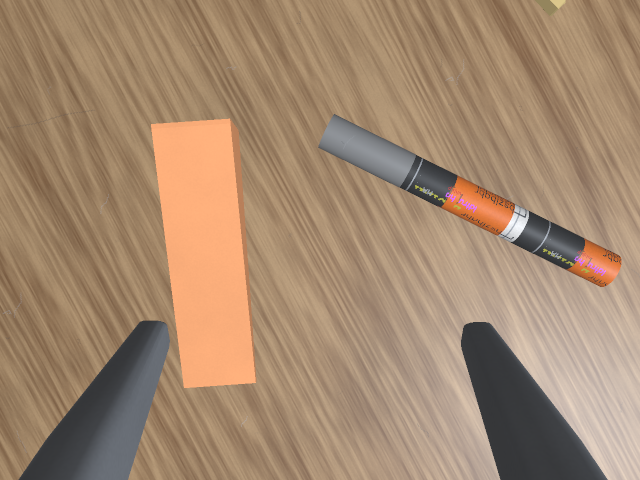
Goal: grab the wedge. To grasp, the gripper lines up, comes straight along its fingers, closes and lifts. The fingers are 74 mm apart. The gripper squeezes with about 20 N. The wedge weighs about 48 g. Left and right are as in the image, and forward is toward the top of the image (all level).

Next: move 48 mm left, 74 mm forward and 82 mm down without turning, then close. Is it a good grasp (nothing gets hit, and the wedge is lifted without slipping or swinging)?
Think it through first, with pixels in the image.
Open fingertips: [103, 110] and [289, 112]
Their height above the table: 32 mm
Way in: clear.
Between the pads: nothing. They close 5 mm short of it.
Answer: No.
